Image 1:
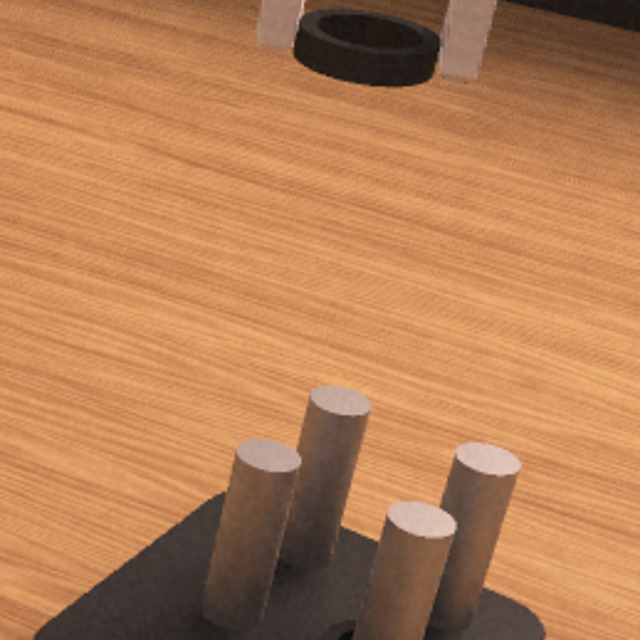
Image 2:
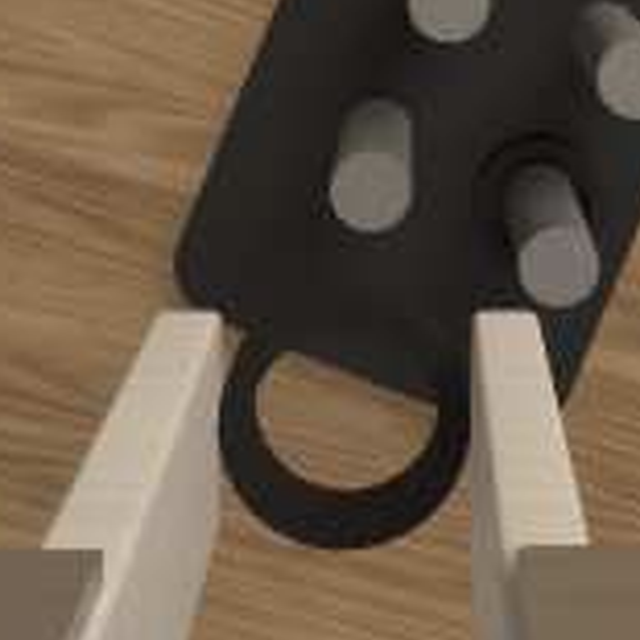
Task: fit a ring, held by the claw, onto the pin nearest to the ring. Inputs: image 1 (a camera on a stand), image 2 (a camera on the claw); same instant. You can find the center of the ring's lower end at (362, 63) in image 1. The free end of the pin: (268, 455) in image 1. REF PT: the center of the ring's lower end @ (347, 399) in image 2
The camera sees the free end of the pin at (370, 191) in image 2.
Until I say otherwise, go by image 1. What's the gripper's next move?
It's lined up and straight, so push it straight on.
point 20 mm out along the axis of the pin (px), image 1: (288, 373)
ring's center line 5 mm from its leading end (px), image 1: (368, 38)
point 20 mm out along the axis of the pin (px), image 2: (366, 227)
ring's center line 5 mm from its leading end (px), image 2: (345, 419)
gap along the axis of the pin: 87 mm
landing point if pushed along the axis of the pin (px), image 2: (371, 180)
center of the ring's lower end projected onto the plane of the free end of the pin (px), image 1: (270, 451)
